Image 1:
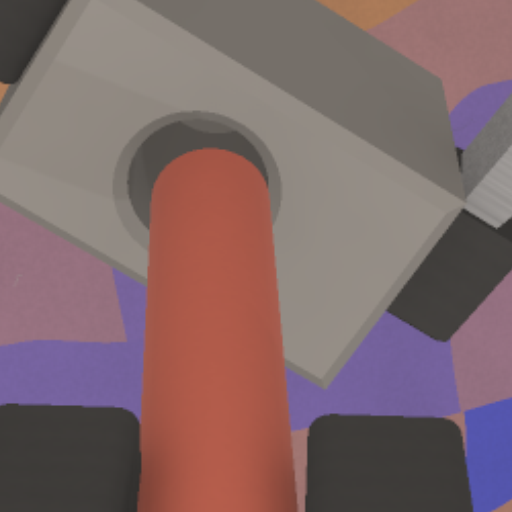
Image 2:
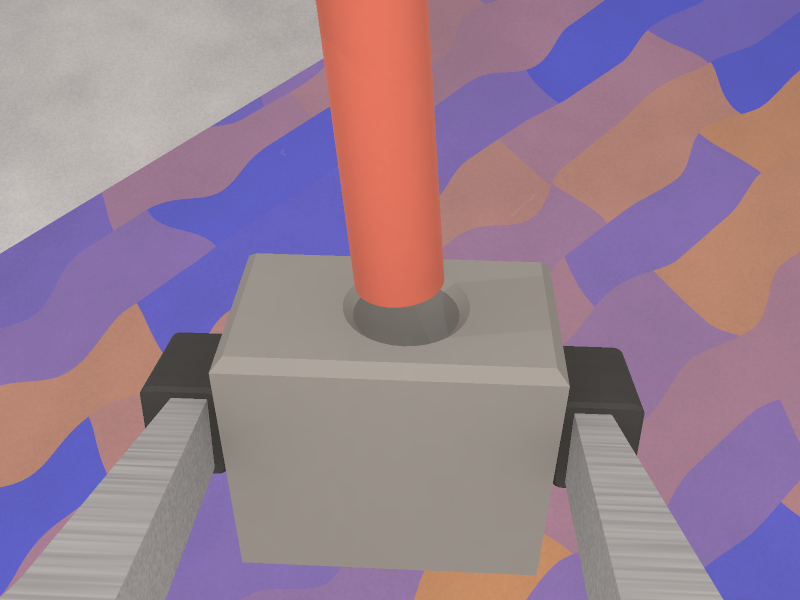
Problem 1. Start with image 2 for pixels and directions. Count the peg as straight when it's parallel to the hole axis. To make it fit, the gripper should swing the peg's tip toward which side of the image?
Left
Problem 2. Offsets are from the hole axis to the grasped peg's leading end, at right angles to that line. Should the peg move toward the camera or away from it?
away
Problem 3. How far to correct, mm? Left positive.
-0.9 mm
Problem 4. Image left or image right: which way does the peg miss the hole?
Image left
